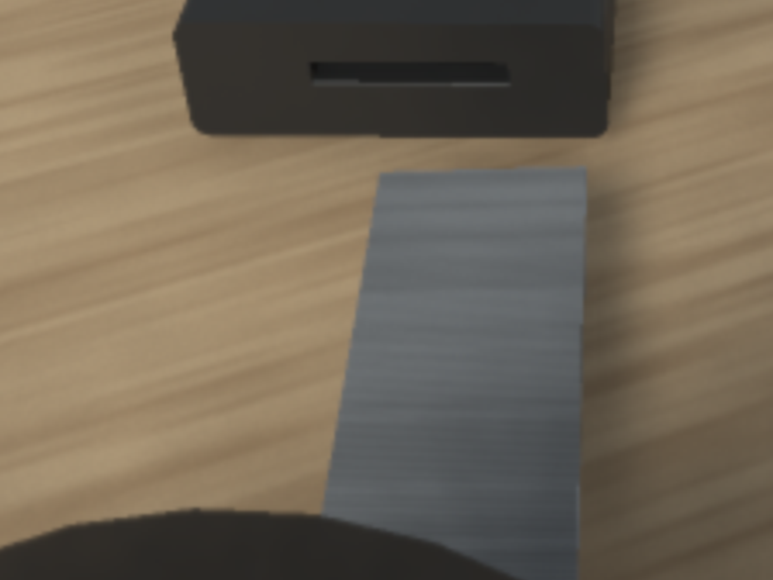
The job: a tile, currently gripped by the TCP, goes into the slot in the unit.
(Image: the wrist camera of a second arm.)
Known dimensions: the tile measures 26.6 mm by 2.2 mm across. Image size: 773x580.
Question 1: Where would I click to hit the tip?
(483, 174)

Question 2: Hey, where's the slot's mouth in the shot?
(409, 73)

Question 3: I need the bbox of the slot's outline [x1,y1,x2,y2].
[309, 63, 508, 84]

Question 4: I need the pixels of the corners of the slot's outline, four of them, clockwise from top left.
(309, 63), (507, 64), (508, 84), (312, 83)

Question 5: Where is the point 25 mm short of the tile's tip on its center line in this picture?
(469, 320)

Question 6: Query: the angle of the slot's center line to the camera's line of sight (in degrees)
40

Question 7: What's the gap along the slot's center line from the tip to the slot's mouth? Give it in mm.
22.2 mm

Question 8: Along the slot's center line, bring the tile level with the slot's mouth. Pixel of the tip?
(499, 65)

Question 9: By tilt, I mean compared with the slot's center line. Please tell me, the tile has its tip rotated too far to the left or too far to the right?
Too far to the left.

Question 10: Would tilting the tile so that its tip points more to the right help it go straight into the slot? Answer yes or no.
yes

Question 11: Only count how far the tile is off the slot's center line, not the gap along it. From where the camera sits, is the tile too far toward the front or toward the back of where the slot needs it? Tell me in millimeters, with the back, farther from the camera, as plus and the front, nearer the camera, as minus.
-4.4 mm

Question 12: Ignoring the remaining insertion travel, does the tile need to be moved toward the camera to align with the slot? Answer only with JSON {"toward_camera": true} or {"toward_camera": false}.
{"toward_camera": false}
